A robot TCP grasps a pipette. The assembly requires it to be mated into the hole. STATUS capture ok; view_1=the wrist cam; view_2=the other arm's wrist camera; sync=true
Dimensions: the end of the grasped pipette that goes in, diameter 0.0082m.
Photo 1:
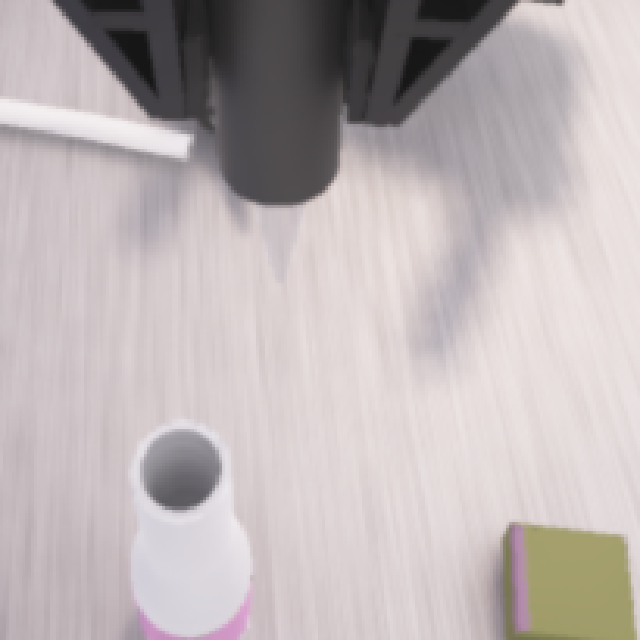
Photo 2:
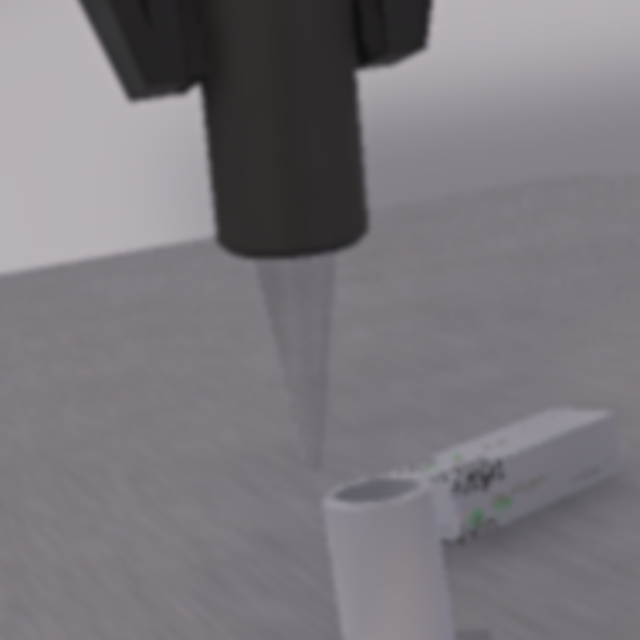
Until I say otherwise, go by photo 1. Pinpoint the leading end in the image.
[280, 278]
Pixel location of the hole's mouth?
[180, 468]
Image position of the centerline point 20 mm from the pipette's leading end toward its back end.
[279, 177]
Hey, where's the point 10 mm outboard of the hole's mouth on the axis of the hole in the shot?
[177, 436]
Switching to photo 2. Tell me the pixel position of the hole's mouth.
[377, 490]
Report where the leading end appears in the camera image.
[314, 468]
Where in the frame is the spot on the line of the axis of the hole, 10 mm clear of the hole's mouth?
[364, 404]
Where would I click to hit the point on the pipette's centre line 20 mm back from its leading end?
[296, 269]
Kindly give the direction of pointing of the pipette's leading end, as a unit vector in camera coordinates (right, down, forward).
[0.07, 0.96, 0.28]
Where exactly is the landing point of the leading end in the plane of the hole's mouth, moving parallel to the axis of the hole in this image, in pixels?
[328, 558]
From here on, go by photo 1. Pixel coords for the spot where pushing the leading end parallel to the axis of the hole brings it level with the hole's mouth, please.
[278, 312]
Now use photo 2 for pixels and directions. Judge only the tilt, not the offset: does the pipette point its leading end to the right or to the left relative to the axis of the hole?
left
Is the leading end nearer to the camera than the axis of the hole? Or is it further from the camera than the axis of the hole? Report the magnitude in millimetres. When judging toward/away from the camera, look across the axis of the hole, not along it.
23.8 mm nearer
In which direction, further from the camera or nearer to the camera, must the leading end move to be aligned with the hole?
further
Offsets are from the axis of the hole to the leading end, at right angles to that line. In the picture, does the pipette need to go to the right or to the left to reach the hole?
It needs to go to the right.
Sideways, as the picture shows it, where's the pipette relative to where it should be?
Too far left
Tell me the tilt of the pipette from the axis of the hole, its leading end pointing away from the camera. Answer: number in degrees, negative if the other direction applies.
6
